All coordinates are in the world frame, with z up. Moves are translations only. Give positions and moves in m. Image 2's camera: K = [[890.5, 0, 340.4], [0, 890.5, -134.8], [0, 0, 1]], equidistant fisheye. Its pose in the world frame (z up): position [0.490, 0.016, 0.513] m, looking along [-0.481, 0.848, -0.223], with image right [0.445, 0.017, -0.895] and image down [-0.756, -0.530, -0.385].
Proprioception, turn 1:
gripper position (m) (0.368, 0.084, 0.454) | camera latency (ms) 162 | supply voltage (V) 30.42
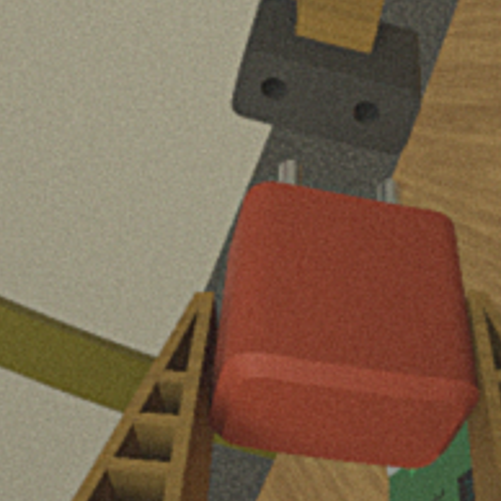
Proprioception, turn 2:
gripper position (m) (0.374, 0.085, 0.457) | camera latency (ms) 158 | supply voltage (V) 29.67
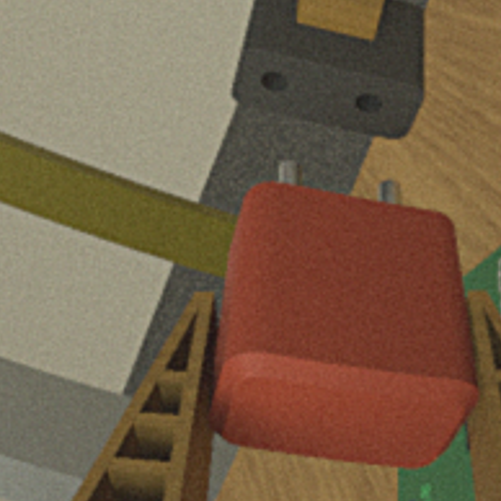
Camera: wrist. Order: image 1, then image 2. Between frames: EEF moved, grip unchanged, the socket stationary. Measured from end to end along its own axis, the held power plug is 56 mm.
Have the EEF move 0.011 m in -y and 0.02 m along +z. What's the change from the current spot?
(0.000, -0.011, 0.020)

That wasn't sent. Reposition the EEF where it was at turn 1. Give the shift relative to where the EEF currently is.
(-0.006, -0.001, -0.003)

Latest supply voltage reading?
29.67 V
